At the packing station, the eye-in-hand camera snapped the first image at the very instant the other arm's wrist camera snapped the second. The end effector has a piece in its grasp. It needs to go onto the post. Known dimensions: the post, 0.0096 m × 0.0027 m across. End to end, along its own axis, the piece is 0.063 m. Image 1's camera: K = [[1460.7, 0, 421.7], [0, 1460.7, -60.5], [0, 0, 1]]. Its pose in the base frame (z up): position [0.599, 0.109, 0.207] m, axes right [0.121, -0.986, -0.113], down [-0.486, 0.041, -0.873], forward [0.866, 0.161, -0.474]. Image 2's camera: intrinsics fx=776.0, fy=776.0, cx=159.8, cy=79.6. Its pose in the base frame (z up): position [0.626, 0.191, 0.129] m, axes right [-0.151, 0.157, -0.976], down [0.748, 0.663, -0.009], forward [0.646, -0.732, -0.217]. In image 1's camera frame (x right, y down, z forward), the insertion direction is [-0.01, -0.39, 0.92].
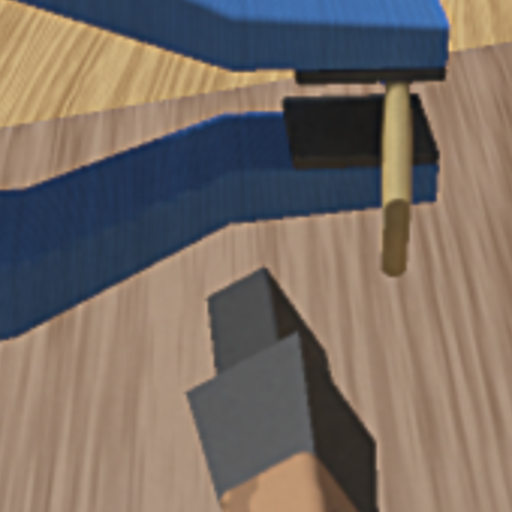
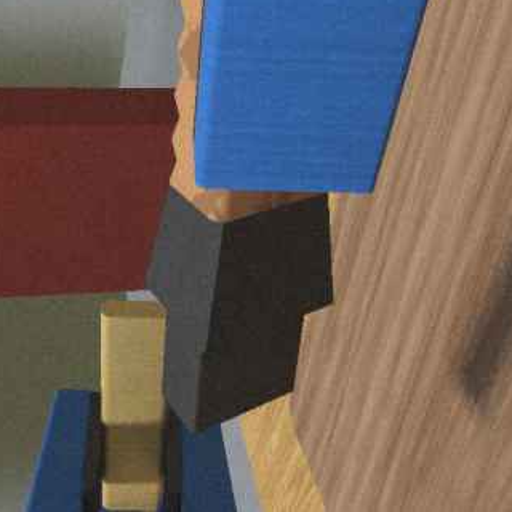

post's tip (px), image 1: (395, 238)
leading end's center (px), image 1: (267, 325)
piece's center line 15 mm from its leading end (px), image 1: (284, 426)
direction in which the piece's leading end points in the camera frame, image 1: [-0.20, -0.40, 0.89]
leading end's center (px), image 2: (227, 392)
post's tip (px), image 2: (138, 309)
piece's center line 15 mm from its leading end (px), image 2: (239, 284)
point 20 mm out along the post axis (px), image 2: (141, 191)
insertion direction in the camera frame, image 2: [-0.04, 0.83, 0.55]
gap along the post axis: 1 mm
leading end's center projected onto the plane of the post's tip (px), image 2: (226, 400)
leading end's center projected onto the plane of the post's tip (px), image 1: (268, 316)
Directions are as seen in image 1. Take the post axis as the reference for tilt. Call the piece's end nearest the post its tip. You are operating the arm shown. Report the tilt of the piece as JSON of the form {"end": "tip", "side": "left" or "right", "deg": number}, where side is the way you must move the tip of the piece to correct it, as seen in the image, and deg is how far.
{"end": "tip", "side": "right", "deg": 11}
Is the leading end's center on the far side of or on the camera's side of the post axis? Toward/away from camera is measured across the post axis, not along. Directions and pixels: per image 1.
far side
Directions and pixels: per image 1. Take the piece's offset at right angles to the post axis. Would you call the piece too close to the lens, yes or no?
No
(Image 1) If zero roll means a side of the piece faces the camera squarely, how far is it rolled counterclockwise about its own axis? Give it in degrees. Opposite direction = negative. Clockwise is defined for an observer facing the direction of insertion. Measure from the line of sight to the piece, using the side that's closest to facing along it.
21
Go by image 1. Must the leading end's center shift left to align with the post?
no
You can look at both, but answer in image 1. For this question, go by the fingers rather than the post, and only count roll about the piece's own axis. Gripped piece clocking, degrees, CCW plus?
+30°
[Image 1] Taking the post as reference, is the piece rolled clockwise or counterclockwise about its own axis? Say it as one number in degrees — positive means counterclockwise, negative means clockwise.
30
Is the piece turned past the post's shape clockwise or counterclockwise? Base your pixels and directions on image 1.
counterclockwise
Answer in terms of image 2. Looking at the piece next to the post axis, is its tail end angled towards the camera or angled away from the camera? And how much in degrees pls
11 degrees away
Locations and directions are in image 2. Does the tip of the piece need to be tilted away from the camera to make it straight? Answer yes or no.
yes
